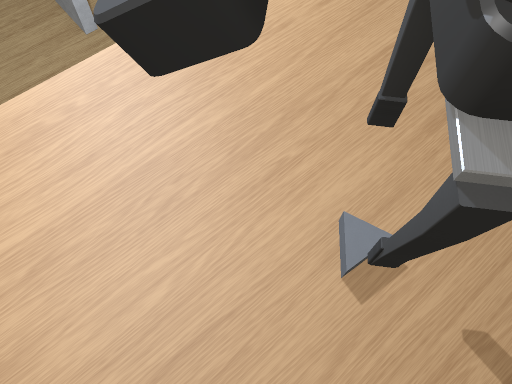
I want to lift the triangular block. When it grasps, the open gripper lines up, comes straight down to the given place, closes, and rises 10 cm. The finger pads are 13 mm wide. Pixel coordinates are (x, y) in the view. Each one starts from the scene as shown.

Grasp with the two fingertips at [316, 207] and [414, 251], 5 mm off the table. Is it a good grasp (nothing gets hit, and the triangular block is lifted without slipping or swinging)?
Yes

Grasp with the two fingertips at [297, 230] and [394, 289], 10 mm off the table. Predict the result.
It's held firmly, and lifts cleanly.

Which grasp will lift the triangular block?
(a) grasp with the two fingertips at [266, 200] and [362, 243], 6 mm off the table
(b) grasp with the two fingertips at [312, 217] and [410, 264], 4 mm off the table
(b)

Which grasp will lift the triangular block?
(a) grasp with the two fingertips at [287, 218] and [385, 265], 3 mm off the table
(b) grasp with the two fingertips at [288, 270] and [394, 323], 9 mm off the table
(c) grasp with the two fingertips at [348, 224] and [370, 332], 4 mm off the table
(a)

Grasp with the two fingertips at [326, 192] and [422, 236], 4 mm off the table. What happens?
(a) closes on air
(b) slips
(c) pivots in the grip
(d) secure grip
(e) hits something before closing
a

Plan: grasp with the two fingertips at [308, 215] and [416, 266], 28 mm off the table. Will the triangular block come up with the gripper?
No
